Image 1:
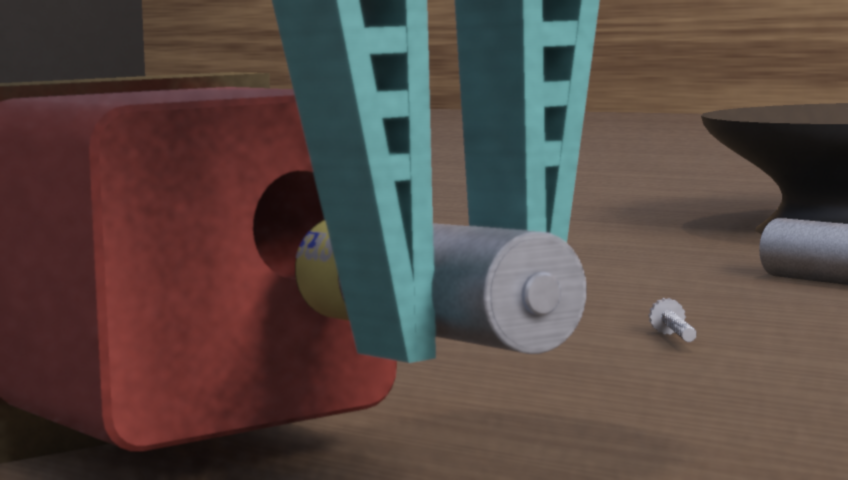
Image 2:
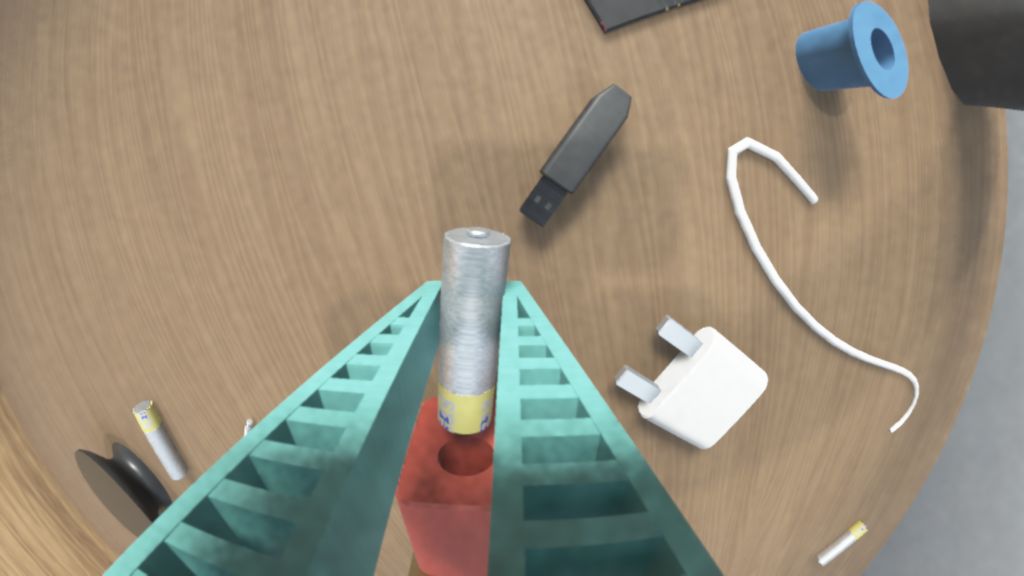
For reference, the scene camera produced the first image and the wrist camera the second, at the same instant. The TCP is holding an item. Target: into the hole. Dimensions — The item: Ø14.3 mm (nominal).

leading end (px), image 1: (339, 267)
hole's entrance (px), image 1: (299, 224)
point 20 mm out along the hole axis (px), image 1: (379, 236)
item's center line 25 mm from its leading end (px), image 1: (429, 279)
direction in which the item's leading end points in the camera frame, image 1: [-0.50, -0.05, 0.86]
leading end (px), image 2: (464, 417)
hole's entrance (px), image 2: (466, 455)
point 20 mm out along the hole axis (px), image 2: (460, 397)
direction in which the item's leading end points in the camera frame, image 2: [-0.11, 0.92, 0.38]
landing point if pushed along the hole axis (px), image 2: (466, 442)
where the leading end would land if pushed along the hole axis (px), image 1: (303, 260)

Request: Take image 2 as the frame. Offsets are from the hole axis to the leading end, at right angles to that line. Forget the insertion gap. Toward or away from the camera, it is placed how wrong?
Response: Too far away from the camera

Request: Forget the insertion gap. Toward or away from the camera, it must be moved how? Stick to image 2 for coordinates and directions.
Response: Toward the camera

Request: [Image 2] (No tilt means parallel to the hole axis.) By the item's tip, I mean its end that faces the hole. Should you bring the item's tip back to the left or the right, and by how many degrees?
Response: The right, 5.9°

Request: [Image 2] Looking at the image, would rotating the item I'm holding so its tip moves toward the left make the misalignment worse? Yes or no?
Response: Yes

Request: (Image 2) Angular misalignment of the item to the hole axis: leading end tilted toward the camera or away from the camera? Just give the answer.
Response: away

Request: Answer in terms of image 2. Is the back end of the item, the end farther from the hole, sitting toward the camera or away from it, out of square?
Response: Toward the camera

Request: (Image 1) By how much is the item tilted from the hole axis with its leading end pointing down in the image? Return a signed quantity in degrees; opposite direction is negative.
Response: 1.3
